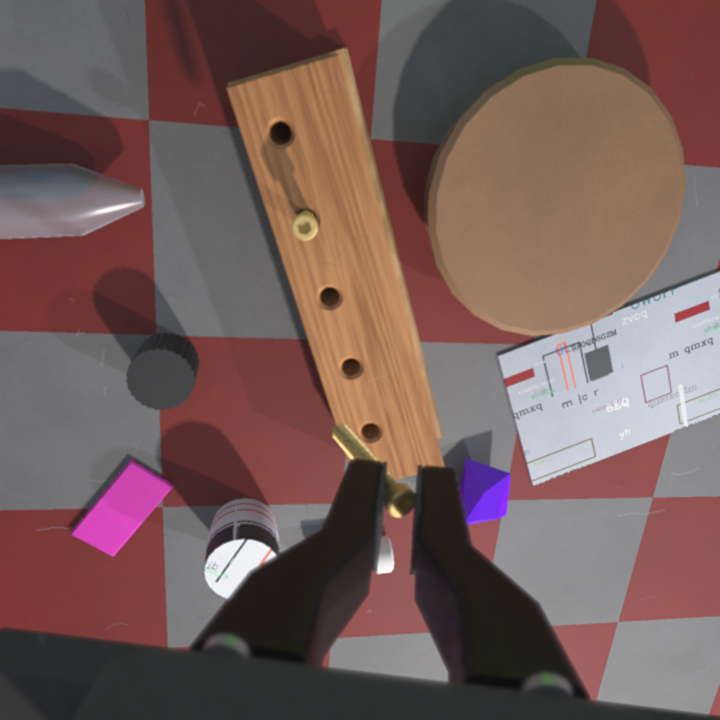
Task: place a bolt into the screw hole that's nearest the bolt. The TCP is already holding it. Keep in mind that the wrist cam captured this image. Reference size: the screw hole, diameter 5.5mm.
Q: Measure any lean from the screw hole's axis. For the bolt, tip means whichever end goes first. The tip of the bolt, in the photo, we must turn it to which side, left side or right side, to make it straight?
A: right
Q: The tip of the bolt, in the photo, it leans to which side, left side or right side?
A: left
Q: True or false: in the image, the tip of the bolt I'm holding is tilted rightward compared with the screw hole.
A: False
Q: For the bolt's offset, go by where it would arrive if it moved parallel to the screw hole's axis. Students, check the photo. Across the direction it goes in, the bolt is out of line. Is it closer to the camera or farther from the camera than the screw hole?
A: Farther
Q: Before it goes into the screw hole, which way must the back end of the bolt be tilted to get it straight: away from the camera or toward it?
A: The back end must be tilted 2.3° toward the camera.
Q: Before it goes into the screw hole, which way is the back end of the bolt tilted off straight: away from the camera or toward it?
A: The back end is tilted 2.3° away from the camera.
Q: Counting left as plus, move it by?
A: -3.8 mm
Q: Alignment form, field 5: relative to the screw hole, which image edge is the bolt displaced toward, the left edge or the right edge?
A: Left edge
